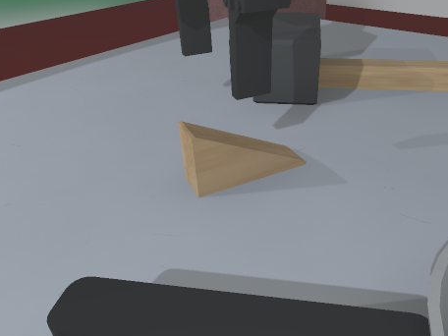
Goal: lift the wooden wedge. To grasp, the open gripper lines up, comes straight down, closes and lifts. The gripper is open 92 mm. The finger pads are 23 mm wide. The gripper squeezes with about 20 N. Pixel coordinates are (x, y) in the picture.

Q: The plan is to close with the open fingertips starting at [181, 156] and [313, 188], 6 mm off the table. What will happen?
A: It's held firmly, and lifts cleanly.
